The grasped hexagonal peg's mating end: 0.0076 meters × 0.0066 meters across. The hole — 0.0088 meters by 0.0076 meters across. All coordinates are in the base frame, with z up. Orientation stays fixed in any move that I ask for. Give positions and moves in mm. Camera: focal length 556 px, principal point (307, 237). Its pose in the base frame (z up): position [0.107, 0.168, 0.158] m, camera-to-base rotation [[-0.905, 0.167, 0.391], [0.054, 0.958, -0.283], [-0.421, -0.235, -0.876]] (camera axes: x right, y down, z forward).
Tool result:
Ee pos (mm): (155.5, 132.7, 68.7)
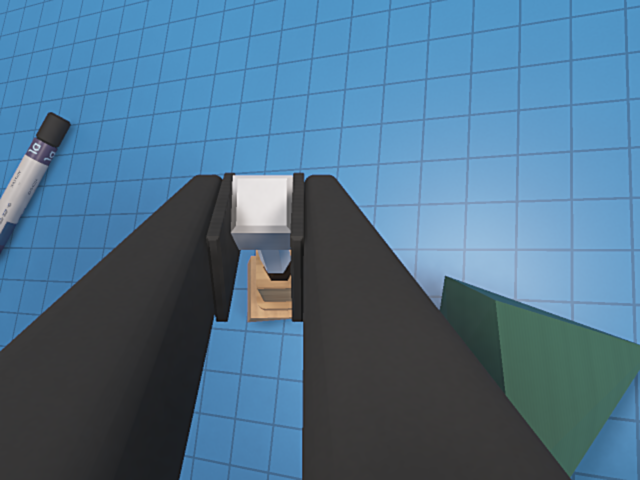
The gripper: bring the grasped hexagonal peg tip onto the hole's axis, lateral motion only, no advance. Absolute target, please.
(155.1, 132.6, 68.5)
